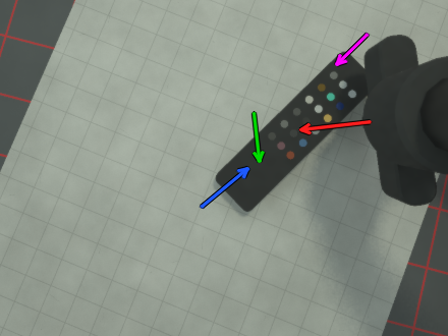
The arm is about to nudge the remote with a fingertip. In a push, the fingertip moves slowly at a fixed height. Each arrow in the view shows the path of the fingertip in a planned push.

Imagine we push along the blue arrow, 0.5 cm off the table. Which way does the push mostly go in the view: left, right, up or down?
right

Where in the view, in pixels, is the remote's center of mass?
[295, 130]

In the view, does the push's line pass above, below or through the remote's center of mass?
Through it

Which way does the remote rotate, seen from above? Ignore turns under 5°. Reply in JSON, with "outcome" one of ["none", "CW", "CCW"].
{"outcome": "none"}
